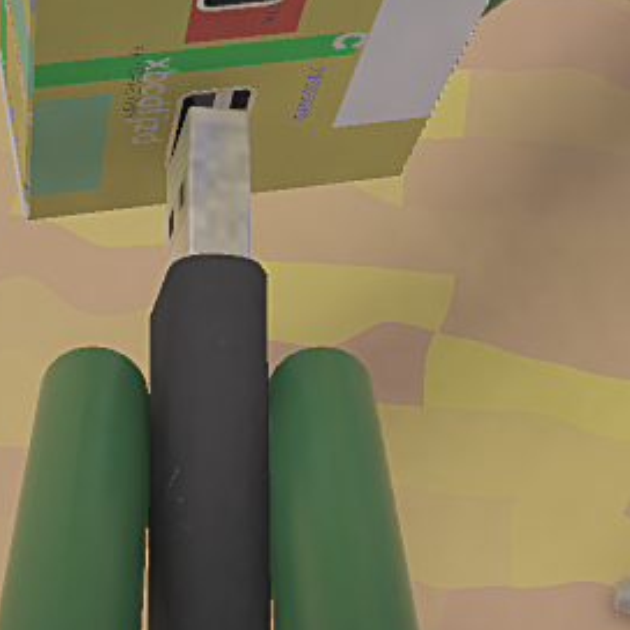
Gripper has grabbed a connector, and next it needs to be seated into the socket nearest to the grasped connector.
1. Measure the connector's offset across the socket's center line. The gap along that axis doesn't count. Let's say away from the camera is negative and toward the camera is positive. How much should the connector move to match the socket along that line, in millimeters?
-4.2 mm

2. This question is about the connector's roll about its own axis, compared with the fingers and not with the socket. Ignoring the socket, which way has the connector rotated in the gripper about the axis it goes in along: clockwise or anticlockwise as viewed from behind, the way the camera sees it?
clockwise

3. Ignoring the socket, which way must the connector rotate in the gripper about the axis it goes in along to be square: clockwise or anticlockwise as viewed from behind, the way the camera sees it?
anticlockwise

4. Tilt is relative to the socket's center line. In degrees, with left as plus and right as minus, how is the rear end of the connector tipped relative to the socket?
+10°

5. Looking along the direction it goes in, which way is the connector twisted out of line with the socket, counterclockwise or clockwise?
It's twisted 3° clockwise out of line.

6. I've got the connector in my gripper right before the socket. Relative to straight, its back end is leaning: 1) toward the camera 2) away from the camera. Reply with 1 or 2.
1
